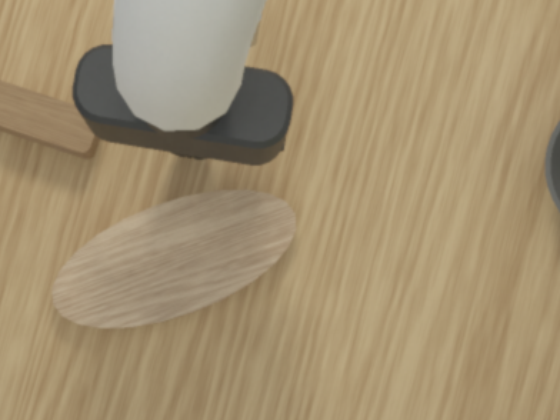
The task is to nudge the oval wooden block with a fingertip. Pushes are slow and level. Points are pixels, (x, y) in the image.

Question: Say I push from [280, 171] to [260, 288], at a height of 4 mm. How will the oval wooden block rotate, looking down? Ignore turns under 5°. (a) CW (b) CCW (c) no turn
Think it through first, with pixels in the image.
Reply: In the image, it goes mostly down.
The center of mass is at [174, 259].
The push's line passes right of the center of mass.
Pushing down, right of the center of mass, turns it clockwise.
Answer: a
